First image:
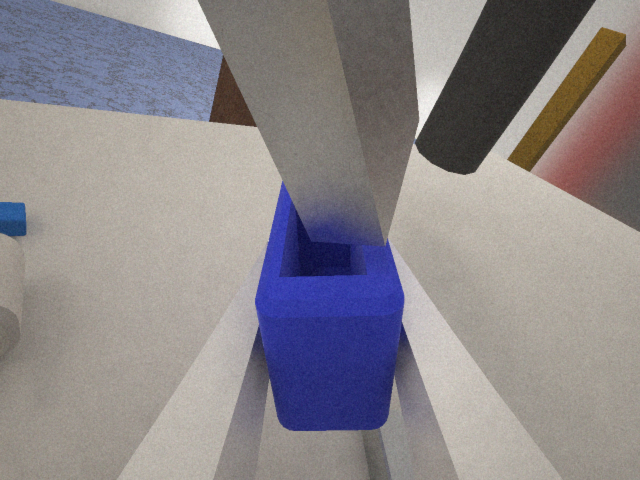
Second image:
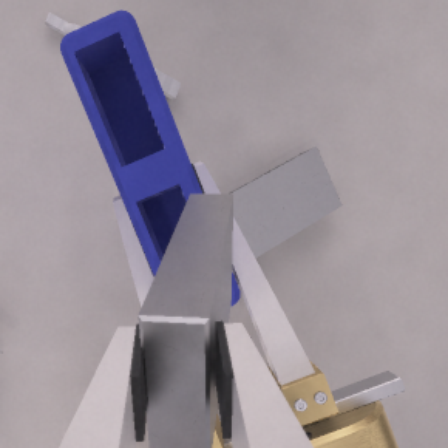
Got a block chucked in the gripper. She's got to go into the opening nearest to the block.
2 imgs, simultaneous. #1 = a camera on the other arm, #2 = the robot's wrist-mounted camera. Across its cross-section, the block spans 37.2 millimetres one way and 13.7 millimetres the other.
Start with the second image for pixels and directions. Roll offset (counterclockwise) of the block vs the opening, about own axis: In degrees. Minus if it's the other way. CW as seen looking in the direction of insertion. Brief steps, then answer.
Across its leading end, its midline runs from [194, 247] to [230, 247]
Matched to the opening, that would run from [195, 253] to [229, 241]
So it's rolled about 21° clockwise
Answer: -21
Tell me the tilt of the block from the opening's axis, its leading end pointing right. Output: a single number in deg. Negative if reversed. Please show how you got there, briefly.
Leading end at [212, 247]
50 mm back along its center line: [194, 322]
If it were straight, that would be at [225, 263]
The difference has a component of 29.2 px left
At about 4.01 px/mm, that's 29.2 / 4.01 = 7.3 mm
Its back end leans asin(7.3 / 50) = 8° that way, so its leading end points right
Answer: +8
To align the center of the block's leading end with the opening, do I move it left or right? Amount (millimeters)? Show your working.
Leading end at [212, 247], opening at [178, 246]
Gap along the axis ≈ 12.5 mm
Pushed straight in, it lands at [210, 244]
Its miss has a component of 31.2 px right
Scale that way ≈ 2.78 px/mm
Offset = 31.2 / 2.78 = 11.2 mm
Answer: left, 11.2 mm
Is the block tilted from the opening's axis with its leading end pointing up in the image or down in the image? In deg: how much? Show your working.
Leading end at [212, 247]
50 mm back along its center line: [194, 322]
If it were straight, that would be at [225, 263]
The difference has a component of 60.7 px down in the image
At about 3.96 px/mm, that's 60.7 / 3.96 = 15.3 mm
Its back end leans asin(15.3 / 50) = 18° that way, so its leading end points up in the image
Answer: up, 18°
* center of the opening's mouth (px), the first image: [322, 221]
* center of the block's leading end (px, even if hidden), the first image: [372, 177]
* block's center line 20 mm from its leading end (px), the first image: [350, 83]
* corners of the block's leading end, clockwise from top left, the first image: [365, 129], [415, 125], [382, 245], [318, 241]
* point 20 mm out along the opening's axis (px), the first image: [319, 137]
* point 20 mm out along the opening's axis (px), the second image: [178, 250]
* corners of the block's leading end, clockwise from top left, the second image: [193, 195], [231, 195], [229, 295], [195, 293]
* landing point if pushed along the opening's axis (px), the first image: [369, 228]
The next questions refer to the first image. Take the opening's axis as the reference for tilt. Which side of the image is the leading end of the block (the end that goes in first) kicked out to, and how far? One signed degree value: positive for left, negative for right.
-14°
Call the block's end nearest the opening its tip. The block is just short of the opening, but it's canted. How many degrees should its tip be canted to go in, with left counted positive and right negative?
+14°
